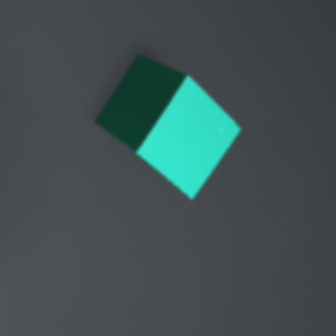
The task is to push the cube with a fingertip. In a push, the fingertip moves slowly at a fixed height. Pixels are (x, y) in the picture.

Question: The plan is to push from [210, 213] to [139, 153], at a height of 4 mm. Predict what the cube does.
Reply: It slides, and turns clockwise by about 40° (seen from above).
